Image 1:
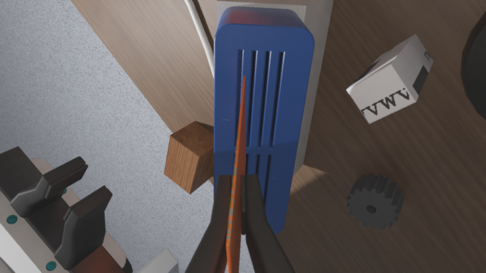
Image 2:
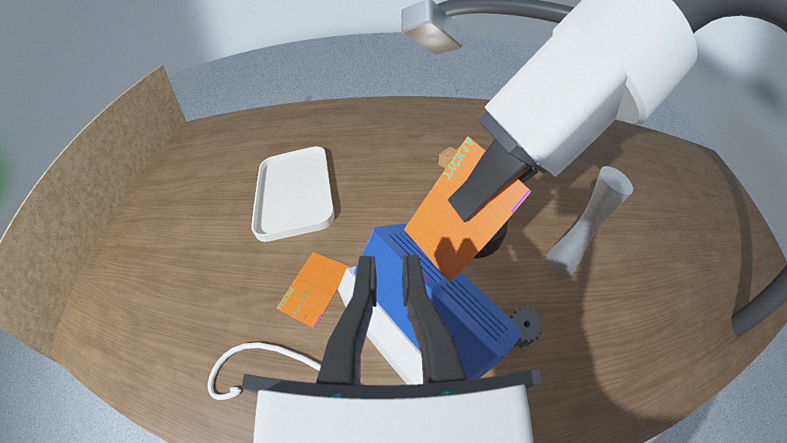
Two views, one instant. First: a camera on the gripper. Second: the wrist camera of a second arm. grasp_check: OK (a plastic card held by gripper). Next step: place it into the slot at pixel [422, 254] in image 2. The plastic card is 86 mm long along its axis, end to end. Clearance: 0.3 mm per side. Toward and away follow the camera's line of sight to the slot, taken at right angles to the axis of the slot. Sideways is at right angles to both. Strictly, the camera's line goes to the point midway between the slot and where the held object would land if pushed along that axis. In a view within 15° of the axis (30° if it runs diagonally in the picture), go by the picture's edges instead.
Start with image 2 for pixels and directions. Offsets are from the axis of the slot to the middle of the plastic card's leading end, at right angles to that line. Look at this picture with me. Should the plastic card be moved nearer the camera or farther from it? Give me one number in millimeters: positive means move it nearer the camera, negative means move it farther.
-11.5 mm
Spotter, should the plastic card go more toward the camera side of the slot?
No
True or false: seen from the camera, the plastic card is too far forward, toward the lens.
True
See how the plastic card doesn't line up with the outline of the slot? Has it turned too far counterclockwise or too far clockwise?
counterclockwise
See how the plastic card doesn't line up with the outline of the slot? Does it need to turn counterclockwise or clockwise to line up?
clockwise
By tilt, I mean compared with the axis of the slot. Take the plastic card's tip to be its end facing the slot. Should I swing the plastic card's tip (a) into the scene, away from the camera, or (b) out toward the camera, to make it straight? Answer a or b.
b
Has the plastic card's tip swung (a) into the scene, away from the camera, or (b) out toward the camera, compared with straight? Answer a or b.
a
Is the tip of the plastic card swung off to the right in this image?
No.
